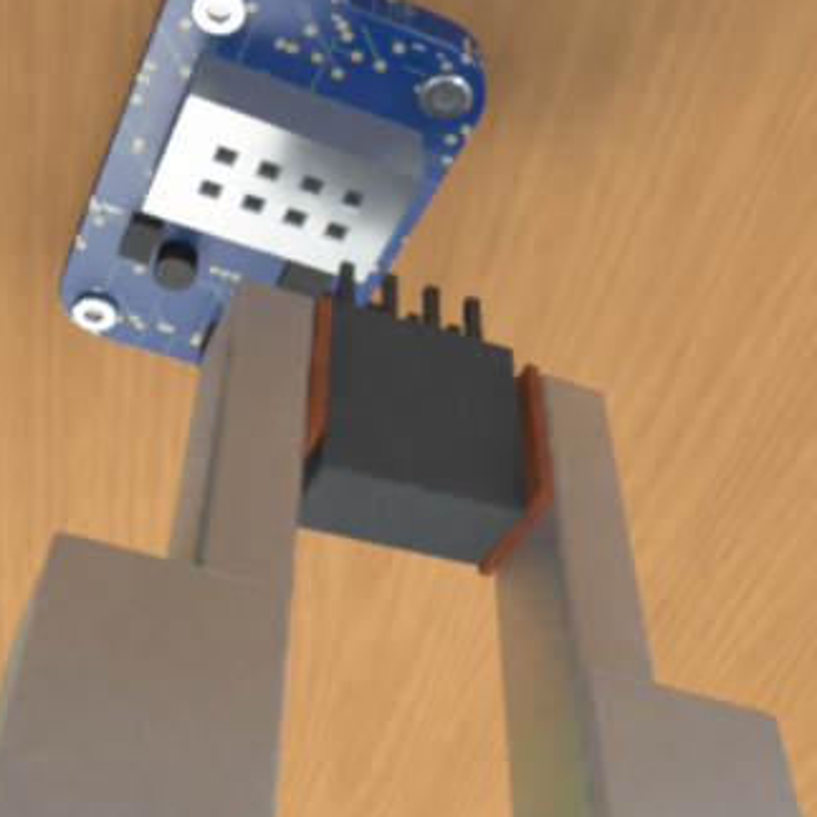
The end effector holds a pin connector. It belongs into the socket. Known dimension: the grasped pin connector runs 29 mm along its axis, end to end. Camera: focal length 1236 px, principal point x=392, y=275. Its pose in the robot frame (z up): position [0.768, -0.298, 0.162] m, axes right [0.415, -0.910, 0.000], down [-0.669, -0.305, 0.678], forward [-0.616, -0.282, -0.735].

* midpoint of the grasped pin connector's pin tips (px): x=400, y=297
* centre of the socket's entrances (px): x=281, y=195
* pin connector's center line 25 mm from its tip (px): x=403, y=484
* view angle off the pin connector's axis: 48°
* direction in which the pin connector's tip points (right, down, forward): [-0.01, -0.73, 0.68]
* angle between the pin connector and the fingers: 7°
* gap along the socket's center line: 0.69 cm
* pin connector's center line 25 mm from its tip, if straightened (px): x=402, y=473
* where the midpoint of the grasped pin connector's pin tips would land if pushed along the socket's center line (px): x=400, y=257
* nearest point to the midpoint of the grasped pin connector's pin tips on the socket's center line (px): x=277, y=235

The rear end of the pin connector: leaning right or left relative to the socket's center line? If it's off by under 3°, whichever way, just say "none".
none

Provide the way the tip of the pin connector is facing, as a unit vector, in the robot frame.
[0.06, 0.04, -1.00]

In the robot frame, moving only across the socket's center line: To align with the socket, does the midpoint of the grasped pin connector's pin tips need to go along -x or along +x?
+x

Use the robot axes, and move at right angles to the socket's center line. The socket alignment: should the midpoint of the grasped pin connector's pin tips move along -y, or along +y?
+y

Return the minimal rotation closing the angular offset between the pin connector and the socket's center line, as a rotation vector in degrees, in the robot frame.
[-2, 4, 0]

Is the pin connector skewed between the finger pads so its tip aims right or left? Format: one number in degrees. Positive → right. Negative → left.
-3

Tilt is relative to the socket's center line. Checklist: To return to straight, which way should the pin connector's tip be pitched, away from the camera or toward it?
The tip should be pitched 4° away from the camera.

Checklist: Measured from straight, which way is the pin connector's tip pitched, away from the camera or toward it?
The tip is pitched 4° toward the camera.

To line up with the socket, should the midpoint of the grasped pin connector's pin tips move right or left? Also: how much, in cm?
left, 1.39 cm

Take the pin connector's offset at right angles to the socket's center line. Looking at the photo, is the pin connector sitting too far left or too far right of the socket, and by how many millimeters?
Too far right, 13.9 mm

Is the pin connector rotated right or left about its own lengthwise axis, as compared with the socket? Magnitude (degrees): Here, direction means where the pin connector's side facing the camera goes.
left, 2°

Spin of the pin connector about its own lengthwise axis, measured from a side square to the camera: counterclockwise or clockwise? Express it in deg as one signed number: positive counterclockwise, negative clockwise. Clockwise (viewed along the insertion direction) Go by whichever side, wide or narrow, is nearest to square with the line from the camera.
-24

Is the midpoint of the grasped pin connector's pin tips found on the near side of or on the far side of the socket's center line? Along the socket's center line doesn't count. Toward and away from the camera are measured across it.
far side

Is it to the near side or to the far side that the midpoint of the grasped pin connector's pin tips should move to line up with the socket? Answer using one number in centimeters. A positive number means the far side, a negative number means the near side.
-0.85
